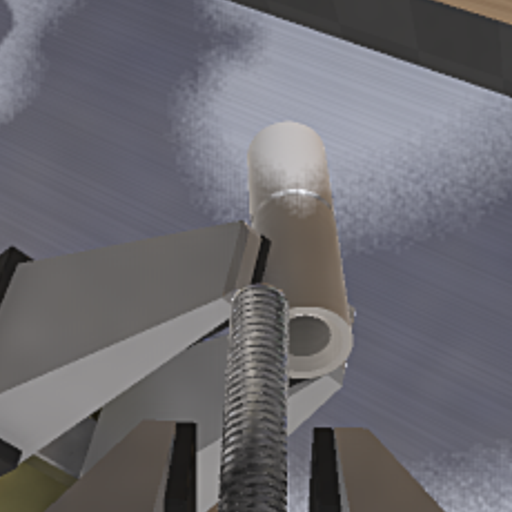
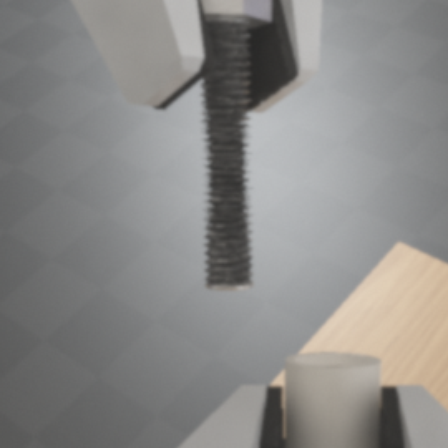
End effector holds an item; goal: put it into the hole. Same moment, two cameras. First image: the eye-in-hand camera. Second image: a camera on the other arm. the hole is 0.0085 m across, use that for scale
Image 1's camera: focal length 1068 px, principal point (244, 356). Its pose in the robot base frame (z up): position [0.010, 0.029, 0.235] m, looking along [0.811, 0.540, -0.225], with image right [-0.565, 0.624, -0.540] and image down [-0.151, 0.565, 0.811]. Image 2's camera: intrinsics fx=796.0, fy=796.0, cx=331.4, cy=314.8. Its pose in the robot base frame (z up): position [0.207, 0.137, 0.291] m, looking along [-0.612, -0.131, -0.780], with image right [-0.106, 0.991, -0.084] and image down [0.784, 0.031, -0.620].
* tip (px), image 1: (259, 303)
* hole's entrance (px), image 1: (304, 343)
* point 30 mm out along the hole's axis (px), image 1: (319, 495)
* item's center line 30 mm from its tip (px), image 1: (253, 478)
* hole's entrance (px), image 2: (333, 359)
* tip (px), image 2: (229, 286)
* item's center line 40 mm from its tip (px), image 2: (223, 25)
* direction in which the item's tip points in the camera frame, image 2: [0.00, 0.98, 0.18]
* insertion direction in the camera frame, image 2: [-0.02, 0.99, 0.11]
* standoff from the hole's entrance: 10 mm
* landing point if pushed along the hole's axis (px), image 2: (229, 350)
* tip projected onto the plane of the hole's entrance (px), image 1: (257, 256)

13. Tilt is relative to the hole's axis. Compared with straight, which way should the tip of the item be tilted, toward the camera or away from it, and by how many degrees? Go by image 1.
Away from the camera, 2°

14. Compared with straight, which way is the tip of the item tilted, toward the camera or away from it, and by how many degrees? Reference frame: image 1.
Toward the camera, 2°

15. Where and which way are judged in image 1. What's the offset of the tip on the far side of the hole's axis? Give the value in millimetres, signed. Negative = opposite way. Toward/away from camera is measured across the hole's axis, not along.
-17

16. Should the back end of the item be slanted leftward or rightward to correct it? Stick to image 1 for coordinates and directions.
It should be slanted rightward.

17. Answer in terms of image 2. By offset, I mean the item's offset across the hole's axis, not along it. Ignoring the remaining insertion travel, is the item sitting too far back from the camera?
Yes.

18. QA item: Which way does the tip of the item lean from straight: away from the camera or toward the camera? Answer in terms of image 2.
The tip leans 4° away from the camera.

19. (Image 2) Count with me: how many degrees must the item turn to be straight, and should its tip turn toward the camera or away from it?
4 degrees, toward the camera.
